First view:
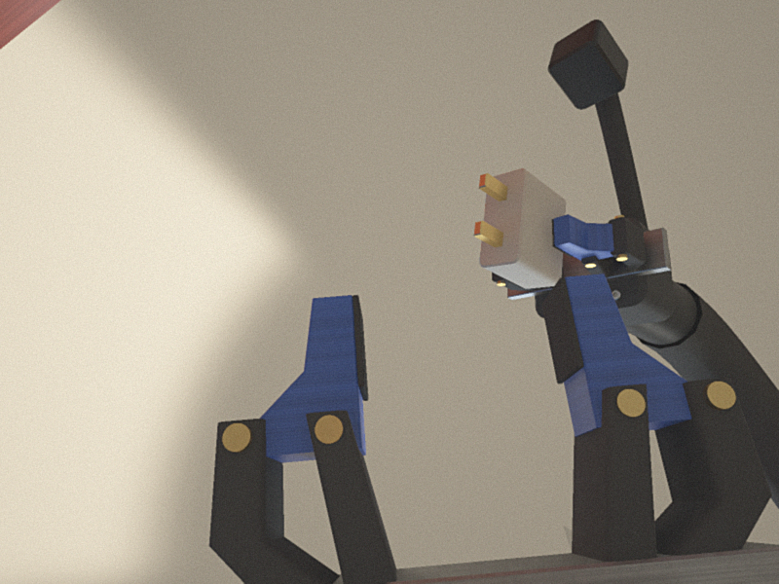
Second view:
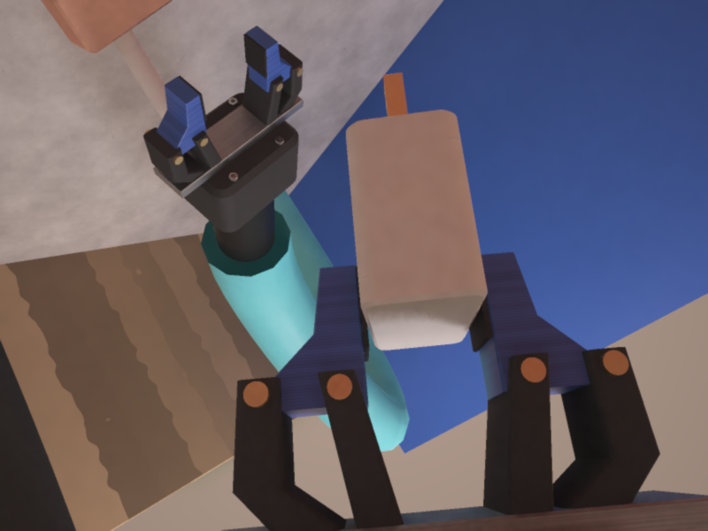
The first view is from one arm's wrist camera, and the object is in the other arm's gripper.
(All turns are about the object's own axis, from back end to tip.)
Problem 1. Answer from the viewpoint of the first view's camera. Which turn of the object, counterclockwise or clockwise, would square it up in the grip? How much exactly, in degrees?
5.3° counterclockwise
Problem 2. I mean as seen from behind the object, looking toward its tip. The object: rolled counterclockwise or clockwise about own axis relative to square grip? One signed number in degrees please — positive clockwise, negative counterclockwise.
-5.3
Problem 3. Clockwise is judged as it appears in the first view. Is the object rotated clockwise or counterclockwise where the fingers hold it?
Clockwise
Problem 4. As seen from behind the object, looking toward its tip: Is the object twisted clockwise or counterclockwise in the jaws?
Counterclockwise
